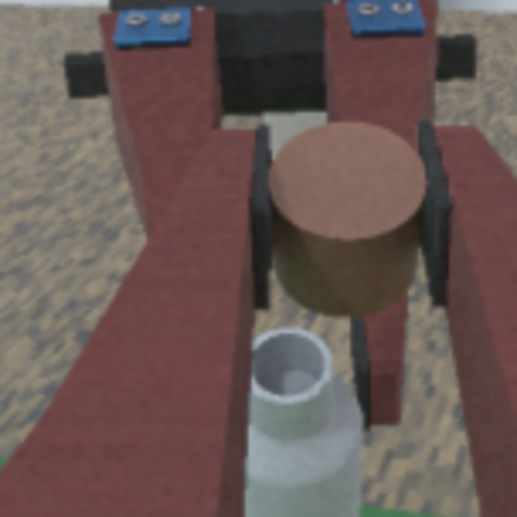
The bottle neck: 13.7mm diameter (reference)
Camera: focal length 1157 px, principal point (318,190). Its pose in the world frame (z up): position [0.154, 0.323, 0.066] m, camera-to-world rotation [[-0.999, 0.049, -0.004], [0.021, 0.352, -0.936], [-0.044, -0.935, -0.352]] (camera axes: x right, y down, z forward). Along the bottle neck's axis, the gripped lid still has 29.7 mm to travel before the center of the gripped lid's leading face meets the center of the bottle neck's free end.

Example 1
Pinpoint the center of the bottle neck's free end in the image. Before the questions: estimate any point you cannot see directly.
(287,364)

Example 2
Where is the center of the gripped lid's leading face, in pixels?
(345,260)

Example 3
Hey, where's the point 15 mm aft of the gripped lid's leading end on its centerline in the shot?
(347,182)

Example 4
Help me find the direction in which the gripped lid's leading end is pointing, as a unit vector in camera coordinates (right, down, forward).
[0.00, 0.66, 0.75]

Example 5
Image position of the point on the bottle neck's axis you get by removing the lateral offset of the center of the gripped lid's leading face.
(281,237)

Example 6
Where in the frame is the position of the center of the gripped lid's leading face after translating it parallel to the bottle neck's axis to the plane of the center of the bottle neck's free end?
(343,386)

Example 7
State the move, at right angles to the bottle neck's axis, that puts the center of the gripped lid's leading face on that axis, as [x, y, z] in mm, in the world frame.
[8.2, -3.7, 2.1]

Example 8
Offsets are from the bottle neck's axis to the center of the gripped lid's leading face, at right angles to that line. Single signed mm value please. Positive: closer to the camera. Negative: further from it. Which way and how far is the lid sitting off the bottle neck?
4.1

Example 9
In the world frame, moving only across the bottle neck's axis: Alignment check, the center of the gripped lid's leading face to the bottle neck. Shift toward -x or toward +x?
+x

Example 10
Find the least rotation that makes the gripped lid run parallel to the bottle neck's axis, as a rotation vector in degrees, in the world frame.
[1, 0, 0]

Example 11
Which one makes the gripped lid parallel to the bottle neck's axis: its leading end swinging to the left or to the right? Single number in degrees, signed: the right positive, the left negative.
0
